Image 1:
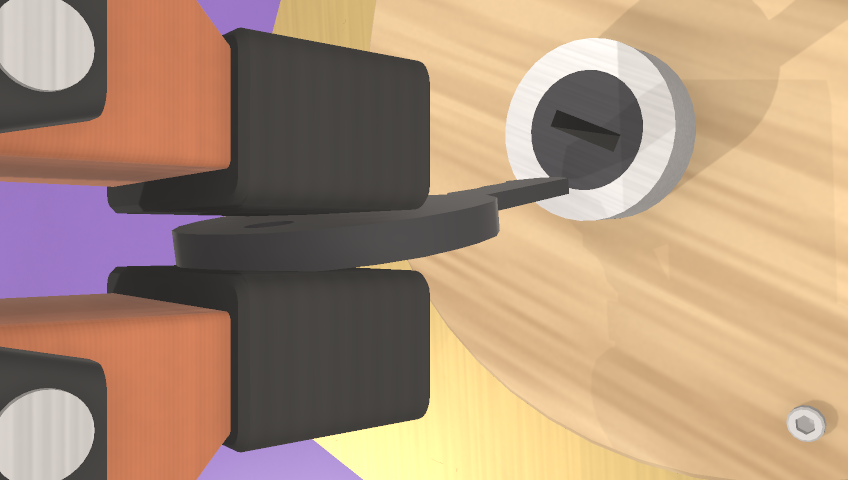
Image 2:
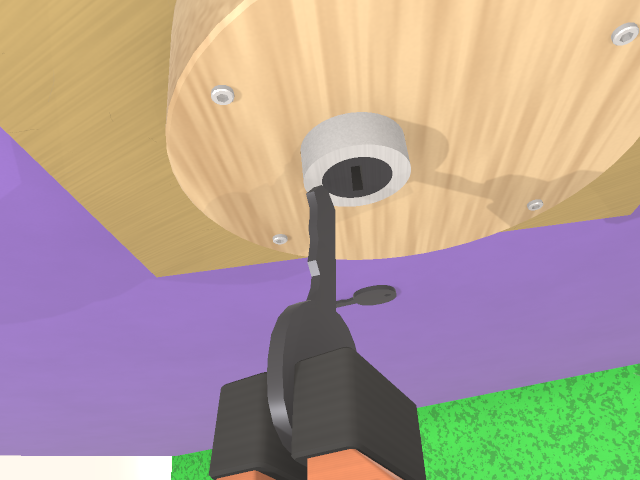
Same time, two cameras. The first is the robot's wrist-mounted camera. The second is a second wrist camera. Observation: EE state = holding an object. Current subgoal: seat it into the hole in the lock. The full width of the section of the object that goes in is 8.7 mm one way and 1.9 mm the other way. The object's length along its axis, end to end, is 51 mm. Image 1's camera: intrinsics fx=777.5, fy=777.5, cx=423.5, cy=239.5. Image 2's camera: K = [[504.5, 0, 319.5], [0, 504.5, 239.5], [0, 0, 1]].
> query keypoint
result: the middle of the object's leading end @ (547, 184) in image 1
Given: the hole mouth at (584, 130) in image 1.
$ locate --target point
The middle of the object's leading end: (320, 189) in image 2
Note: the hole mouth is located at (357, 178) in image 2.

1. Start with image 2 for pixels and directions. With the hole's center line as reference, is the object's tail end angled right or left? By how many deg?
left, 6°
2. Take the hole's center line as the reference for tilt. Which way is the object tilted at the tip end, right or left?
Right
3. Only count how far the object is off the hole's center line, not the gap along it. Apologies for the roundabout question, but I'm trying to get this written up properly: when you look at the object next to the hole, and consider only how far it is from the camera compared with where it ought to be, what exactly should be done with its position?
Move it farther from the camera
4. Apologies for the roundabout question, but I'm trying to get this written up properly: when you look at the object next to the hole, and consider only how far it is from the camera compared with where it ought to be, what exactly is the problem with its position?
It's too close to the camera
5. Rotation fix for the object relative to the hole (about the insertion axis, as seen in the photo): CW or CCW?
CW
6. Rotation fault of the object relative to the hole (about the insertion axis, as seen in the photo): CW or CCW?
CCW
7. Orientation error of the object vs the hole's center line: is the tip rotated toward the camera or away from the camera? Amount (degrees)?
toward, 1°
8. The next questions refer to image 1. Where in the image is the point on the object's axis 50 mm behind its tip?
(231, 251)
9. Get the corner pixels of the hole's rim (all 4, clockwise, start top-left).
(556, 109), (620, 134), (613, 152), (550, 126)
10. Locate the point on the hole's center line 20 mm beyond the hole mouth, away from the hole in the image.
(505, 119)
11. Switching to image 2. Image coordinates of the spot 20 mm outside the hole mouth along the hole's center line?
(370, 265)
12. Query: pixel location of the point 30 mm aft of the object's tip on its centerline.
(319, 332)
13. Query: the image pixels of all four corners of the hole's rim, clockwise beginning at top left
(350, 166), (361, 165), (363, 189), (352, 190)
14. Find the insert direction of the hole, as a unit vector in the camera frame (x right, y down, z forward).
[-0.09, -0.88, 0.46]
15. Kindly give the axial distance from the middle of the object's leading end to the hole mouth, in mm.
2.1 mm
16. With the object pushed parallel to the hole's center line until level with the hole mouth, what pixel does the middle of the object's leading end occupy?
(319, 180)
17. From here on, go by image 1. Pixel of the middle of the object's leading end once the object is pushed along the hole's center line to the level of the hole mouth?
(554, 184)
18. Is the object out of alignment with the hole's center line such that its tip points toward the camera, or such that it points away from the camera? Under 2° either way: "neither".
neither
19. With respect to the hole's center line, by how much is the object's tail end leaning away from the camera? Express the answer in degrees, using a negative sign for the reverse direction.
1
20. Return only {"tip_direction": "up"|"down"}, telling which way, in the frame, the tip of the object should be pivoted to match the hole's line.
{"tip_direction": "down"}
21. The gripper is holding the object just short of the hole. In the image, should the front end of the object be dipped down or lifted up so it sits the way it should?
down
